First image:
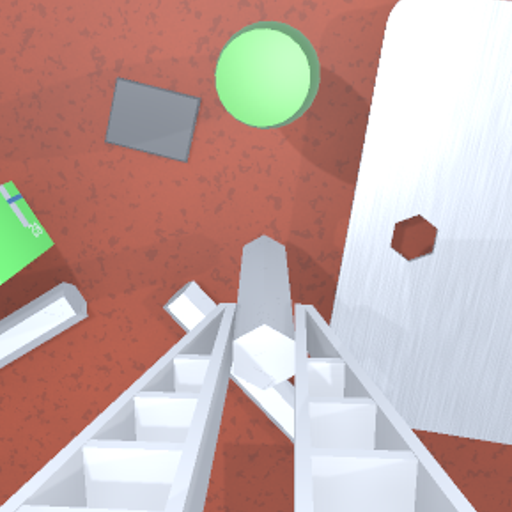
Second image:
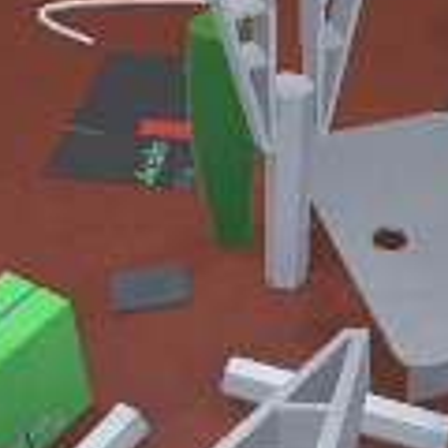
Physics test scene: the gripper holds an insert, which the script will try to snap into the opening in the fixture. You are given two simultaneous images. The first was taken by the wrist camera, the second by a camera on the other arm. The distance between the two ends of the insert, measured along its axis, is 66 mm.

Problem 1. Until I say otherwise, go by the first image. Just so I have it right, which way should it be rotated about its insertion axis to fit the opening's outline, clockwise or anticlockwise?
Clockwise

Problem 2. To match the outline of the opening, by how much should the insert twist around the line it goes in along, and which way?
Clockwise, 8°.

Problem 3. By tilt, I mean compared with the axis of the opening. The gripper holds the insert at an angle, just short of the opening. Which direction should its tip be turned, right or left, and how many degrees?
Right, 2 degrees

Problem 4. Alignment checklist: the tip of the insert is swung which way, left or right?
left

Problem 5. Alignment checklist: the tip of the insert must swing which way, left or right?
right

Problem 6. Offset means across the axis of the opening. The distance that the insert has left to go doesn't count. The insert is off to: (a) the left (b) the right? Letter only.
a

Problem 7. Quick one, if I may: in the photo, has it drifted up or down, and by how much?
Down, 5.1 mm
